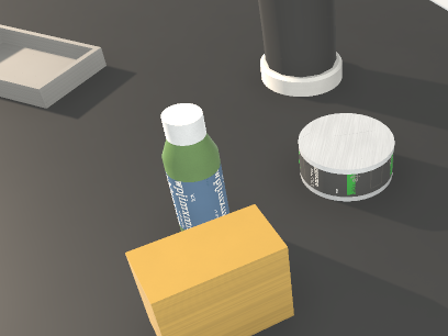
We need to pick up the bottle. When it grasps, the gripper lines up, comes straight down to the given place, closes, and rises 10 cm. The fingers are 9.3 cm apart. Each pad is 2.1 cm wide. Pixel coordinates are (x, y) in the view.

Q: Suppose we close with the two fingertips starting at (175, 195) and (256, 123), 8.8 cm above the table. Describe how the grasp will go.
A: The fingers miss it, and close on air.
